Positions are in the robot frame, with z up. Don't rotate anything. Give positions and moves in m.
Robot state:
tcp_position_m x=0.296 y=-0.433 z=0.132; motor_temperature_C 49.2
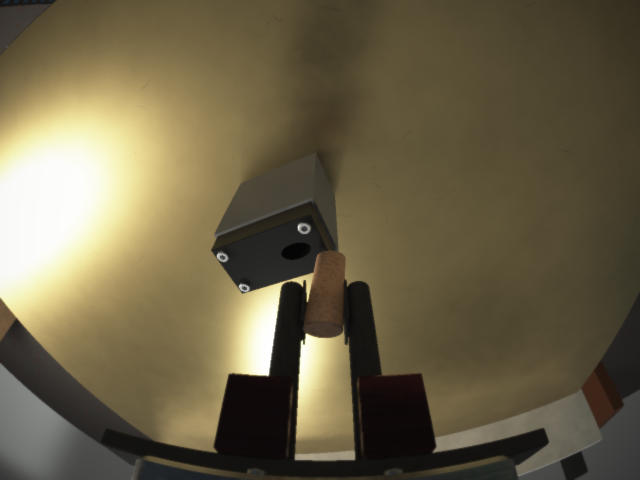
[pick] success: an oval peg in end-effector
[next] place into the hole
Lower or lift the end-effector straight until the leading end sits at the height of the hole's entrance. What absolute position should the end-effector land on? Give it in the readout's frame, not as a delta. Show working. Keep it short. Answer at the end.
Now at x=0.296 y=-0.433 z=0.132
Move by x=0.000 y=0.000 z=-0.003
x: 0.296 + 0.000 = 0.296
y: -0.433 + 0.000 = -0.433
z: 0.132 - 0.003 = 0.129
So: x=0.296 y=-0.433 z=0.129
